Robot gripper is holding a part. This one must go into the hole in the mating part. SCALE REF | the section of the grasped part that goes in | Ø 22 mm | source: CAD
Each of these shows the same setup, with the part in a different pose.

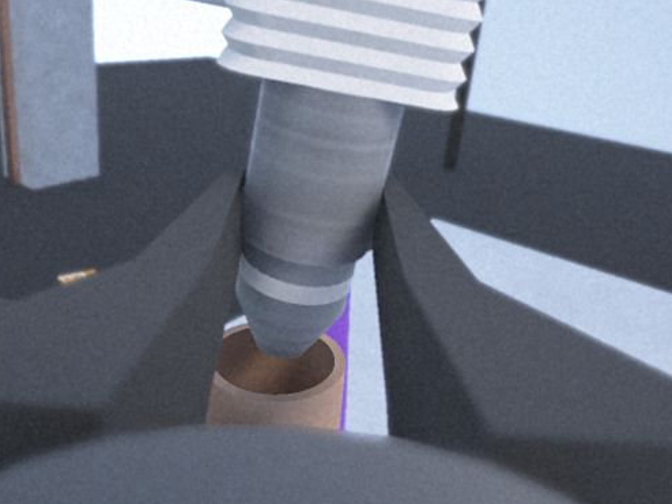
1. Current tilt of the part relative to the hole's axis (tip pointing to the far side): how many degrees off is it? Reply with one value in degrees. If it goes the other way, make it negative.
3

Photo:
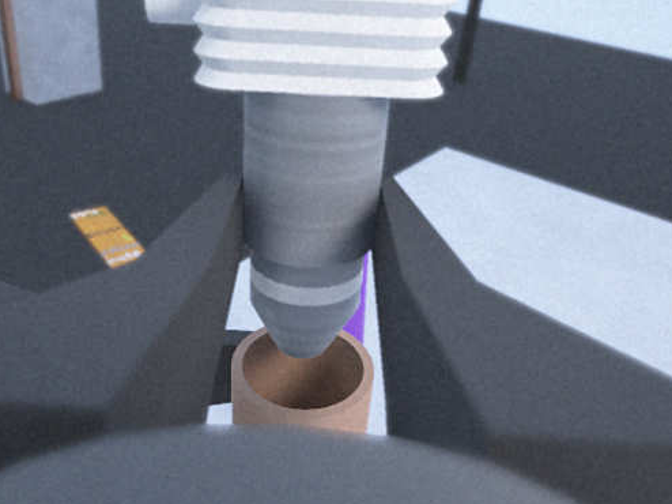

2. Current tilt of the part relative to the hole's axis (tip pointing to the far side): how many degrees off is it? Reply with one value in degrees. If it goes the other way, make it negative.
-3

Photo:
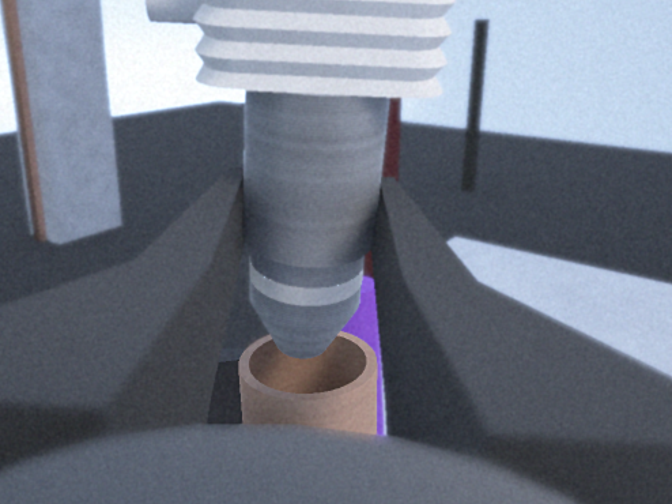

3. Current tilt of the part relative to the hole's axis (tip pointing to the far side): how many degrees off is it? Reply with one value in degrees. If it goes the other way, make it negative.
8

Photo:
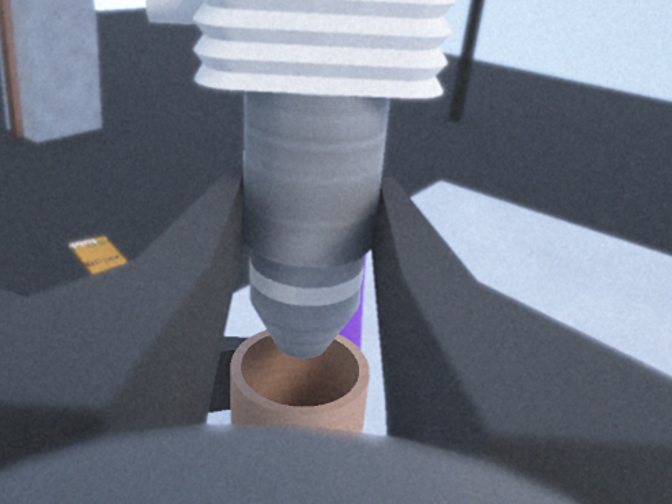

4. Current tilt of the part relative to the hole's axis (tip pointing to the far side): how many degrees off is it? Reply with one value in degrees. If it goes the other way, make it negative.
0
